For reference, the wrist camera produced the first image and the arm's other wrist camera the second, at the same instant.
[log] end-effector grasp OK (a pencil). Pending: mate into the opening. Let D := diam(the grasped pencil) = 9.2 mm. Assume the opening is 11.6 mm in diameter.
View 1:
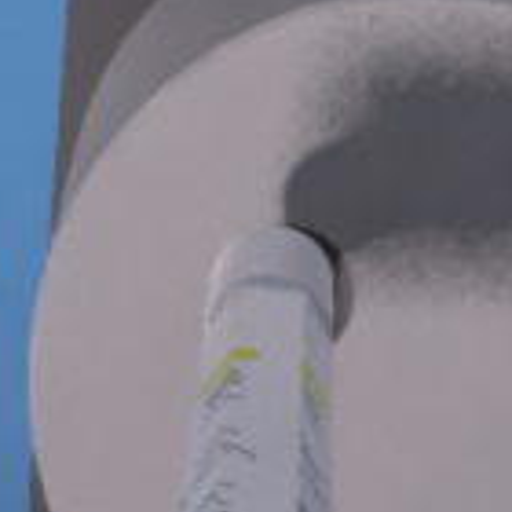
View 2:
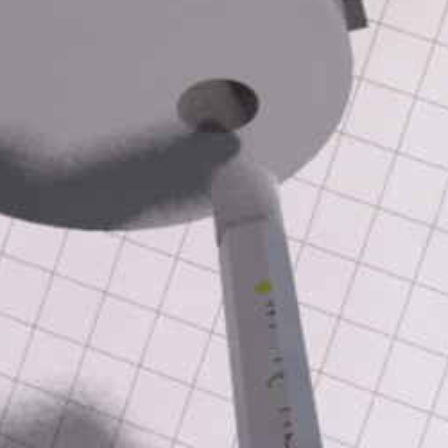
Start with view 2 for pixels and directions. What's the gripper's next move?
Swing the pencil's tail end 5.8° away from the viewer, pivoting on its leading end. Shift the pencil 2.6 mm to the left and 4.4 mm toward the viewer. Then guide it straight in.
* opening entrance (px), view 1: [283, 295]
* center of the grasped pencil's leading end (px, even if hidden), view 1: [273, 277]
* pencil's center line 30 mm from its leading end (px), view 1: [257, 484]
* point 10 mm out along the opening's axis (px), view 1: [288, 340]
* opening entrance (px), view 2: [218, 106]
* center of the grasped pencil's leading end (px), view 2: [243, 182]
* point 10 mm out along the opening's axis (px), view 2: [222, 162]
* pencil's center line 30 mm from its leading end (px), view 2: [269, 371]
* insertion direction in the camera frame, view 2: [-0.13, -0.75, 0.65]
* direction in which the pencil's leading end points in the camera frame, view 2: [-0.16, -0.68, 0.72]
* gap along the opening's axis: 10.4 mm
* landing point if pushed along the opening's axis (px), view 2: [238, 125]
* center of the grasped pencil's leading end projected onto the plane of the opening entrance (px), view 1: [269, 234]

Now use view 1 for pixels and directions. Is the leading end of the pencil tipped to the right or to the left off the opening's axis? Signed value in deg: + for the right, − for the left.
3.9

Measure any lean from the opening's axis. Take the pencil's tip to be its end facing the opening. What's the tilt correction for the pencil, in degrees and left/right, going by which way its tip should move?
3.9° left

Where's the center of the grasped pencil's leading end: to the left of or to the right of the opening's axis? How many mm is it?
left, 0.7 mm

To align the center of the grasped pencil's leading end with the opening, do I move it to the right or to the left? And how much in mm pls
right, 0.7 mm
